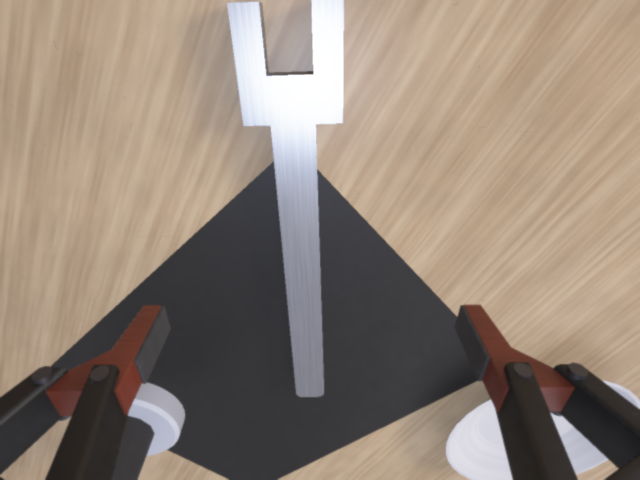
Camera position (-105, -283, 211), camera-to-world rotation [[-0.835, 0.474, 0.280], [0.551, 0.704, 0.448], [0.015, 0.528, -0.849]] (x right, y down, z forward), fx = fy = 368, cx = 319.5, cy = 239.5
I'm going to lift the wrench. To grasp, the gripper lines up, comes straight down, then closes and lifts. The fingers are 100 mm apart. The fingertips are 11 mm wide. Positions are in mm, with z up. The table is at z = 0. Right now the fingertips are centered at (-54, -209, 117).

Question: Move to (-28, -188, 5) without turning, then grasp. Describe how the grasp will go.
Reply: It's held firmly, and lifts cleanly.
